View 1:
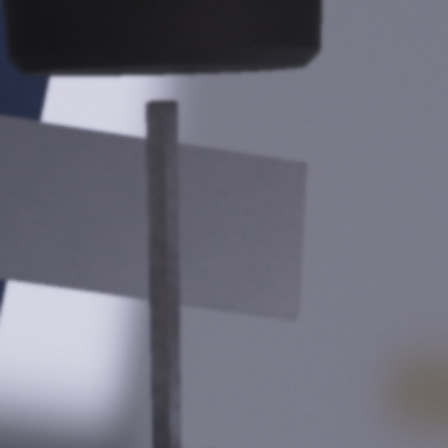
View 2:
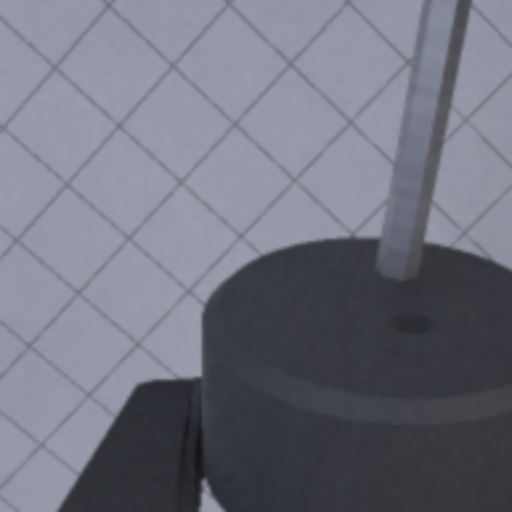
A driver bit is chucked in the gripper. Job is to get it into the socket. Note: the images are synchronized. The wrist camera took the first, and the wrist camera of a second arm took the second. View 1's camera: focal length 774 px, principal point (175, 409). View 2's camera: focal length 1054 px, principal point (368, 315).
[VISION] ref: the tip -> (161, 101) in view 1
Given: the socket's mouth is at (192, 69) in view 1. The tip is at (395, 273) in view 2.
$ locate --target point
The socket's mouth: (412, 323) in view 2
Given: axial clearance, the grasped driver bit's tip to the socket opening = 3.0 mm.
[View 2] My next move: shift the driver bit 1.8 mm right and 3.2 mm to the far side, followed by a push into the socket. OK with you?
Not yet. That move goes the wrong way. Tilt the driver bit's back end 5 deg left, pivoting on its tip. Move the driver bit 1.8 mm right and 3.2 mm to the near side. Then guide it straight in.
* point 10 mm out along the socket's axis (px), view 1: (193, 169)
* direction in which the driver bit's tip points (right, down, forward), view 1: [-0.01, -0.96, -0.29]
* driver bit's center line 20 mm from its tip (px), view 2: (439, 44)
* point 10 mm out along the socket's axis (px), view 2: (423, 214)
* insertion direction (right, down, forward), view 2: [-0.07, 0.88, 0.47]
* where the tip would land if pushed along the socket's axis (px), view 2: (393, 304)
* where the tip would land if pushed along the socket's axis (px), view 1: (160, 71)
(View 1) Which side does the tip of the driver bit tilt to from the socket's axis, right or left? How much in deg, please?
right, 1 deg
